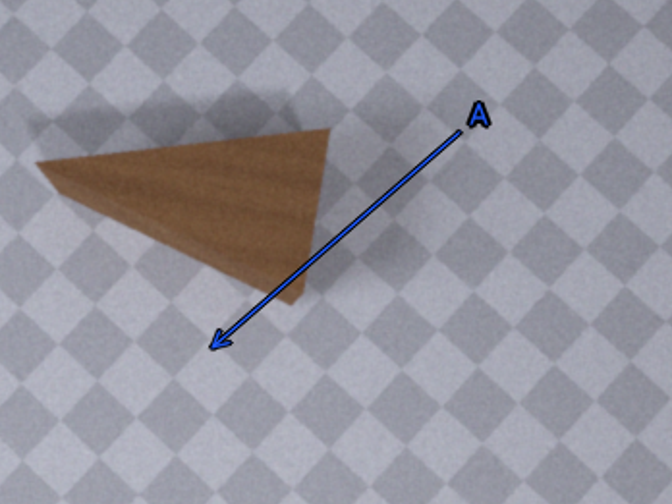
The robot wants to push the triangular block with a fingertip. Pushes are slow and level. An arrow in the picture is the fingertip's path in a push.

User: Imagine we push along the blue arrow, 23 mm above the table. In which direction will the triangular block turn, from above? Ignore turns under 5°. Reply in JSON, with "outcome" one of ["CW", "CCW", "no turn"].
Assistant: {"outcome": "CW"}
